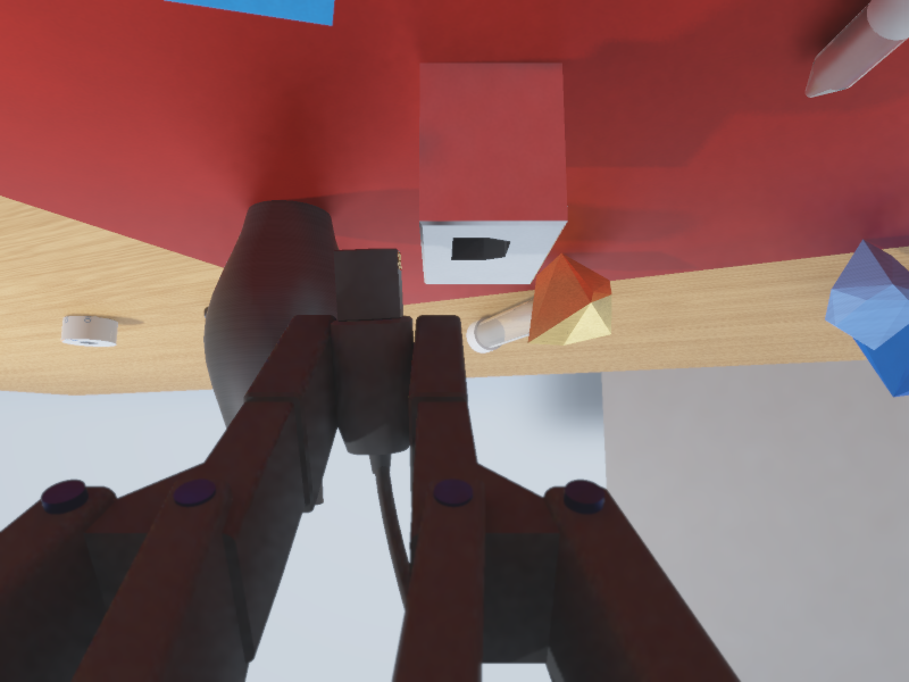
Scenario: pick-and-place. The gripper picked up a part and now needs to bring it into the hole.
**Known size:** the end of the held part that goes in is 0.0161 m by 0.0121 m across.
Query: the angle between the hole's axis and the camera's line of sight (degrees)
72°

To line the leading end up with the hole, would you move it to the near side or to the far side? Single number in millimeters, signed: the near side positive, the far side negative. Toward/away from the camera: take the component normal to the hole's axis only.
-13

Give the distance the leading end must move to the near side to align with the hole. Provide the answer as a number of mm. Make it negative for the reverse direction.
-13

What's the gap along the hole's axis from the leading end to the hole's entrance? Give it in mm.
5 mm

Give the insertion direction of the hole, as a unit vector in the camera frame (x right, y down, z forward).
[0.00, -0.99, 0.15]

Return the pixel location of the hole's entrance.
(479, 249)

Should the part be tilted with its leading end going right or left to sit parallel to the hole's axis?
Right

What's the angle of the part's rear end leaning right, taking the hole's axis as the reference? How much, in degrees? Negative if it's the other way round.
3

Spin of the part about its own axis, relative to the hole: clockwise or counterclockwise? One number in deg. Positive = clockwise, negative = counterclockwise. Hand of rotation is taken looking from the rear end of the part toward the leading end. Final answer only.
0

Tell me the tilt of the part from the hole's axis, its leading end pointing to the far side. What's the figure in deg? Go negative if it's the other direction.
-14

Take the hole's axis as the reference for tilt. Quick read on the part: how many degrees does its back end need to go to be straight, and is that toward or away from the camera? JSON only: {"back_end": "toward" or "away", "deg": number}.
{"back_end": "toward", "deg": 14}

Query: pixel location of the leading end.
(369, 251)

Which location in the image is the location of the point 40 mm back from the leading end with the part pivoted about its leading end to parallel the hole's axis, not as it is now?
(365, 448)

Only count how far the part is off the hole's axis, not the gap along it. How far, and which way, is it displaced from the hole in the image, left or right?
24 mm left

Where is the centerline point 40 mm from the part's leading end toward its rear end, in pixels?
(379, 442)

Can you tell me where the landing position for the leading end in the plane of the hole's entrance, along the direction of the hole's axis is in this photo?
(369, 229)

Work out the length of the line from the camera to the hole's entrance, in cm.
14.0 cm
